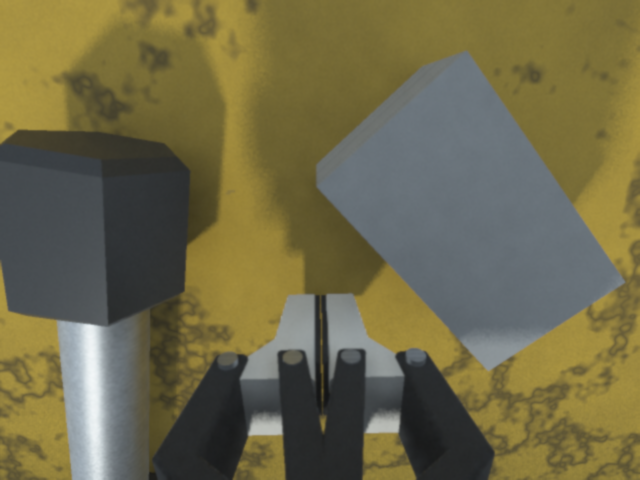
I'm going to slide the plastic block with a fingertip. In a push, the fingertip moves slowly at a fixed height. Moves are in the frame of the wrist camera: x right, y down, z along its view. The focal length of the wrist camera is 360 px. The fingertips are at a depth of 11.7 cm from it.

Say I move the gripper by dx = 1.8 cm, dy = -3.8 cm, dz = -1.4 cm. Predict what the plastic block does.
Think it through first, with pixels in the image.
The push goes from [321, 318] to [384, 196].
In the image, it goes mostly up.
The center of mass is at [454, 217]. Projected to the push's height, it's at [451, 214].
The push's line passes left of the center of mass.
Pushing up, left of the center of mass, turns it clockwise.
Answer: It slides, and turns clockwise by about 30° (seen from above).

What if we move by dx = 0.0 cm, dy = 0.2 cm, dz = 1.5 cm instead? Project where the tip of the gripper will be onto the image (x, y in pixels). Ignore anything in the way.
[320, 315]

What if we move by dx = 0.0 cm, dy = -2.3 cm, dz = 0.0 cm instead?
[321, 247]

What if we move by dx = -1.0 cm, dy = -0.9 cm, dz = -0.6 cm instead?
[288, 294]

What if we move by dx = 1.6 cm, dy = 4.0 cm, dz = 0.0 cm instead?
[371, 441]

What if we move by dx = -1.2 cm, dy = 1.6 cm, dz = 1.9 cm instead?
[288, 349]

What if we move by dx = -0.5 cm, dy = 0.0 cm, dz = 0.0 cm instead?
[304, 318]
